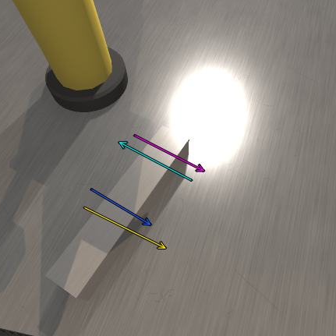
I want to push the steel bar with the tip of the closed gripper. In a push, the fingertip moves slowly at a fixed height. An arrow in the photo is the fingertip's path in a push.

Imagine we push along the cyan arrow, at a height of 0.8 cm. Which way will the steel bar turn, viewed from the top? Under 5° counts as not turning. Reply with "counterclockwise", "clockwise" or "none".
counterclockwise
